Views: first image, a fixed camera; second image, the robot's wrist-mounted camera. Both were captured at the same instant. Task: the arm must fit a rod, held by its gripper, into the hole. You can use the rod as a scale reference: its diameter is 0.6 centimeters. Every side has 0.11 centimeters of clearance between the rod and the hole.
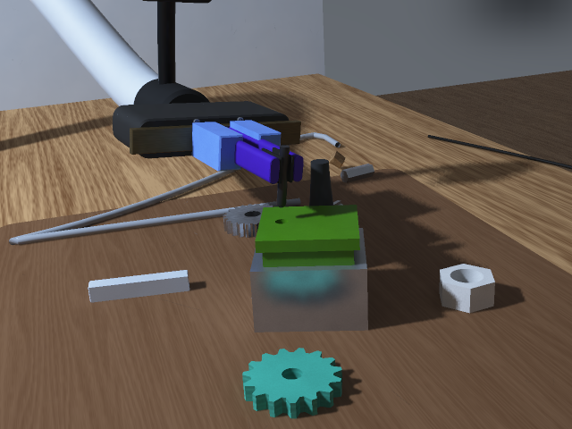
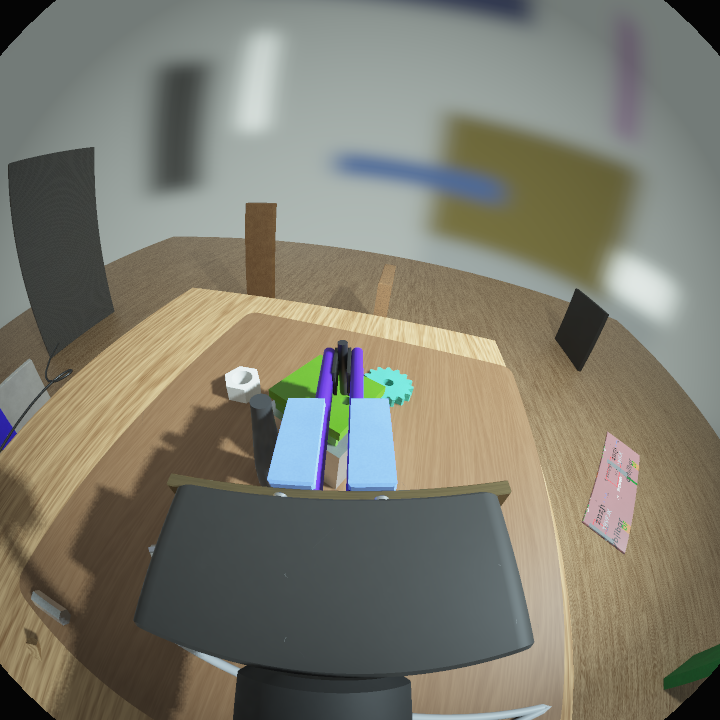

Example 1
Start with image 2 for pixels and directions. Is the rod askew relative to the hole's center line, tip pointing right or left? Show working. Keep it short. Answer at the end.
Tip at (344, 394)
30 mm back along its center line: (343, 355)
If it were straight, that would be at (349, 356)
The difference has a component of 6.2 px left
At about 1.71 px/mm, that's 6.2 / 1.71 = 3.6 mm
Its tail end leans asin(3.6 / 30) = 7° that way, so its tip points right
Answer: Right
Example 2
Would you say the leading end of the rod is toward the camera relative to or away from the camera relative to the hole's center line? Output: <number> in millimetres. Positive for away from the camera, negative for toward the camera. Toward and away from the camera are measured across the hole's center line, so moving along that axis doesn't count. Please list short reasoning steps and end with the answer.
Image 2: tip at (344, 394), hole at (346, 400)
Image 1: tip at (281, 207), hole at (281, 221)
Let g be the gap along the axis, d the offset away from image 2's camera, and s the offset to the right in image 2
s ≈ -1.6 mm
In image 2 it looks 3.8 mm out along the axis: 0.73 g + 0.68 d = 3.8
In image 1 it looks 8.6 mm out along the axis: 0.93 g - 0.32 d - 0.15 s = 8.6
Solving: g = 8.0 mm, d = -3.0 mm
Answer: -3.0
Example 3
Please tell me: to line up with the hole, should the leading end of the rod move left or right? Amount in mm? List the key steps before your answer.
Tip at (344, 394), hole at (346, 400)
Gap along the axis ≈ 7.9 mm
Pushed straight in, it lands at (343, 403)
Its miss has a component of 2.5 px left
Scale that way ≈ 1.5 px/mm
Offset = 2.5 / 1.5 = 1.7 mm
Answer: Right, 1.7 mm
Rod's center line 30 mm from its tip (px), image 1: (283, 160)
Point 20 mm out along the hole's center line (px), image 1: (279, 190)
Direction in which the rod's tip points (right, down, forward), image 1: [-0.06, 0.95, 0.30]
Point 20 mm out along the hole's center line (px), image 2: (349, 377)
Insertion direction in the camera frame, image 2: [-0.12, 0.81, 0.57]
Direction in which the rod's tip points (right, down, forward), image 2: [0.00, 0.83, 0.56]
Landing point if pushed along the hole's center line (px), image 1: (281, 219)
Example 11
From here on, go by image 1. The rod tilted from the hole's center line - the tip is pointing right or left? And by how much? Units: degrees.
Left, 6°
